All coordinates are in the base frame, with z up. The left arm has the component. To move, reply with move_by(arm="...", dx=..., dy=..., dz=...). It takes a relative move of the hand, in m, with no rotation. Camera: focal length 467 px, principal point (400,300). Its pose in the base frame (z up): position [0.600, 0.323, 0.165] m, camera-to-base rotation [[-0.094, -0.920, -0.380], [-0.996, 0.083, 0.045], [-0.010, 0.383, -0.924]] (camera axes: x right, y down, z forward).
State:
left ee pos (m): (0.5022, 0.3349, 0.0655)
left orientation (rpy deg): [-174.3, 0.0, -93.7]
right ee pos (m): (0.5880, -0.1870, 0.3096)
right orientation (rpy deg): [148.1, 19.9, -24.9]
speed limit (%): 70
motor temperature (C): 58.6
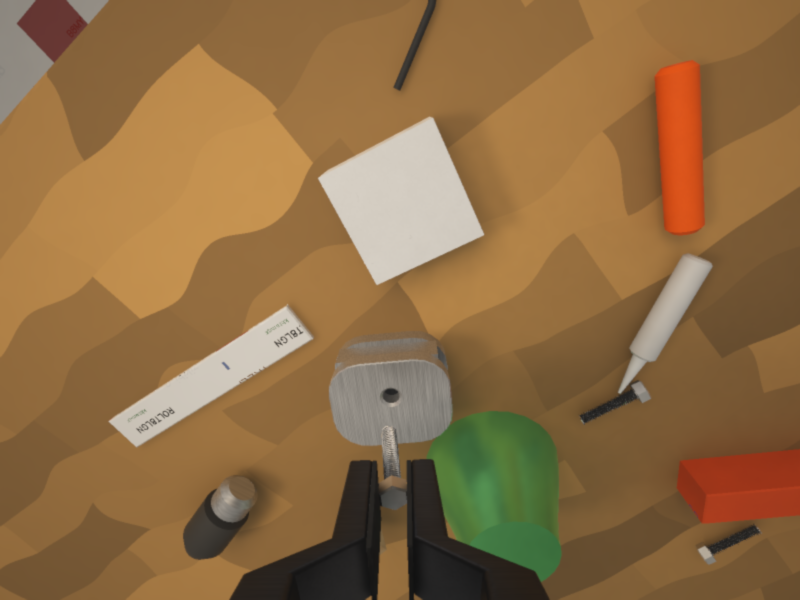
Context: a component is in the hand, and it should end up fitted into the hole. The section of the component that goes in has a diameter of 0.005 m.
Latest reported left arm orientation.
[-174.3, 0.0, -93.7]

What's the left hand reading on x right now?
0.5022 m

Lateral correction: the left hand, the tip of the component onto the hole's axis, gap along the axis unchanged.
move_by(arm="left", dx=0.0007, dy=-0.0003, dz=0.0000)
